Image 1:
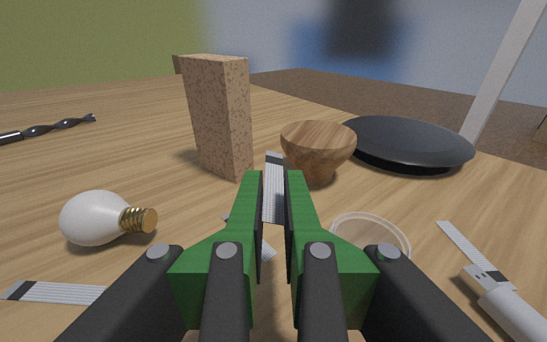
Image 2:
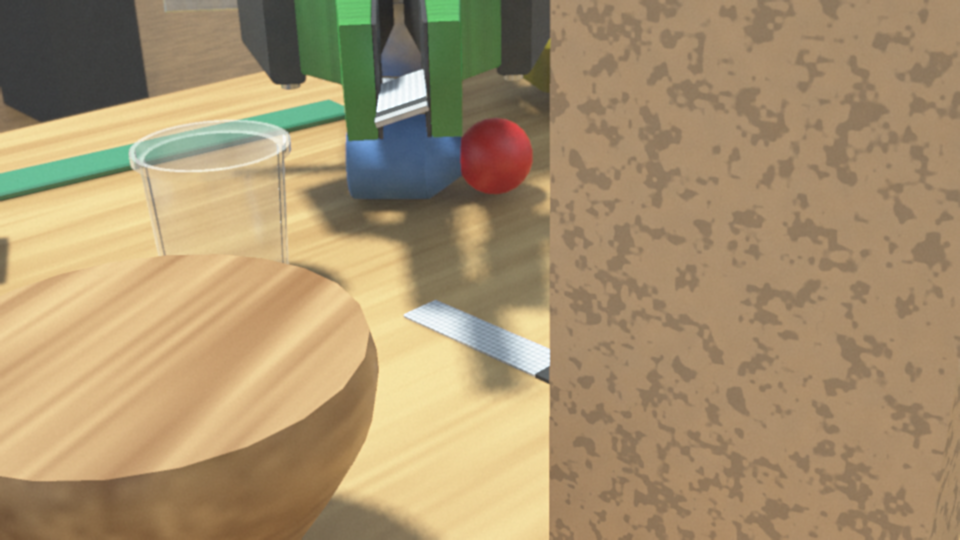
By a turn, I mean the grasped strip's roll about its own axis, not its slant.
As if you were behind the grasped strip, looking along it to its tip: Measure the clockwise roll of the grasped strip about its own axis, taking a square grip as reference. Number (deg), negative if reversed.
16.1
